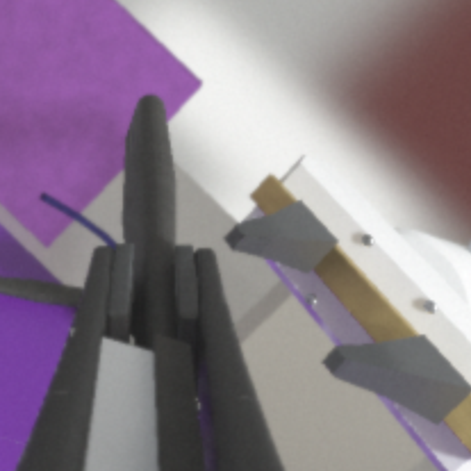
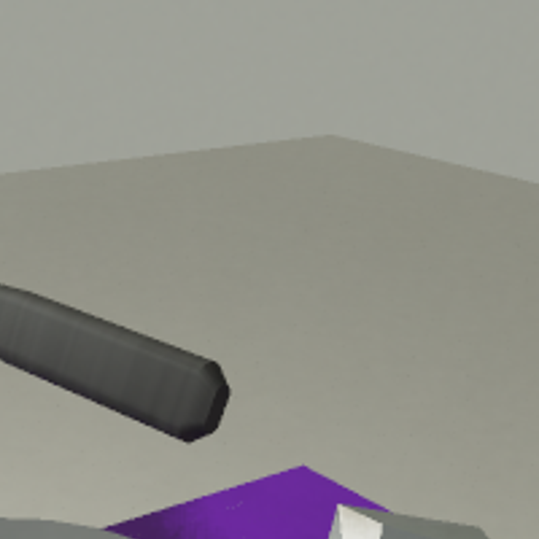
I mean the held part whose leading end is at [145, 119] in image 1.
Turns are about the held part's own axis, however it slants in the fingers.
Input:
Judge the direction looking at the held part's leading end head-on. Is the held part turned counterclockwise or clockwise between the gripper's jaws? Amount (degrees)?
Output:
Counterclockwise, 17°
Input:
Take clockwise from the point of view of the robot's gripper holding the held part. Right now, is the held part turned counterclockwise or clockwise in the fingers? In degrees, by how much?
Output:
Clockwise, 17°
